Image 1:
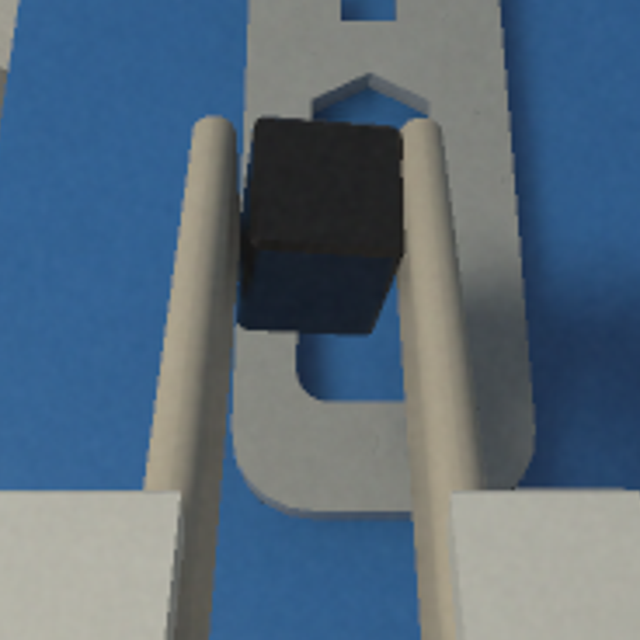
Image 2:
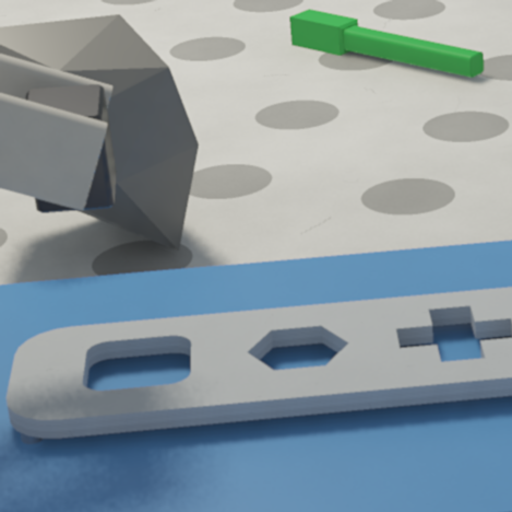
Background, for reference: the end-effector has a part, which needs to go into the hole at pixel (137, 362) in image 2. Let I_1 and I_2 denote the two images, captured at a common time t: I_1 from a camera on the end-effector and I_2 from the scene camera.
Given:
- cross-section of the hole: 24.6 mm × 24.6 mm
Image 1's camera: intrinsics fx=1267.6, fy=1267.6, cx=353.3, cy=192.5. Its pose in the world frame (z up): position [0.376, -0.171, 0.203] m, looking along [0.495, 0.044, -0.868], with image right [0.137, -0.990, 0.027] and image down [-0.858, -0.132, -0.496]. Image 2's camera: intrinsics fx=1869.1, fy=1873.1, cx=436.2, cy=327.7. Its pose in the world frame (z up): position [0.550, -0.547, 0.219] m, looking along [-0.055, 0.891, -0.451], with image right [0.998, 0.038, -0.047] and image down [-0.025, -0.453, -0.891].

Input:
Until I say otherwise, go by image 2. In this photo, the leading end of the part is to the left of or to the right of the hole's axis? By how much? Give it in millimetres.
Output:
left, 8.3 mm
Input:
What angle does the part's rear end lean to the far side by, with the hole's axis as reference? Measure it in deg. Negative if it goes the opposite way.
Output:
-7
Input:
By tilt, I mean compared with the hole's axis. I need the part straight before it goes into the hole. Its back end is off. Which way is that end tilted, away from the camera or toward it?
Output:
Toward the camera.
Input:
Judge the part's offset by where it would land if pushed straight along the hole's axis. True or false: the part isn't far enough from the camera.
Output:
False
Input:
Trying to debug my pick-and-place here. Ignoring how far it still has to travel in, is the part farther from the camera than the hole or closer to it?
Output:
Farther
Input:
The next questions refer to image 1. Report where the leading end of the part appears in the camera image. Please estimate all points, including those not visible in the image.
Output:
[305, 273]
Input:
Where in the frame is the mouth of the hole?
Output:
[374, 327]
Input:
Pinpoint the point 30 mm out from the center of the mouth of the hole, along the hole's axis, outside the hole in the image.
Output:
[384, 239]
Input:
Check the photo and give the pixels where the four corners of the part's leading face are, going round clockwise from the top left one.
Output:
[246, 215], [365, 223], [367, 332], [242, 326]
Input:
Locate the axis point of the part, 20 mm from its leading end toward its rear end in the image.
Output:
[326, 195]
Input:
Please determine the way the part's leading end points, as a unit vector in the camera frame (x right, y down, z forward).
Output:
[-0.15, 0.50, 0.86]
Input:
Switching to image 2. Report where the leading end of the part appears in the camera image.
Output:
[77, 193]
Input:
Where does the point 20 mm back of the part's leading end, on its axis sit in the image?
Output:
[65, 114]
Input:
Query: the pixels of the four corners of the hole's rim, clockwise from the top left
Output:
[87, 343], [191, 333], [190, 382], [81, 392]
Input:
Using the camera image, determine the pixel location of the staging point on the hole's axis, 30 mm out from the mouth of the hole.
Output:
[121, 243]
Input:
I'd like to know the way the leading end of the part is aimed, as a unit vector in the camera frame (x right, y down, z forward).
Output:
[0.03, 0.83, 0.55]
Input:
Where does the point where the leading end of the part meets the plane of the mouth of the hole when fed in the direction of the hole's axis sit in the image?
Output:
[99, 345]
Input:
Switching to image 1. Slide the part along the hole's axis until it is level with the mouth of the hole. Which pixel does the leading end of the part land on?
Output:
[307, 384]
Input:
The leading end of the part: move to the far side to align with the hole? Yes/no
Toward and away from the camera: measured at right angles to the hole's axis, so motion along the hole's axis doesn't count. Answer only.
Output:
yes
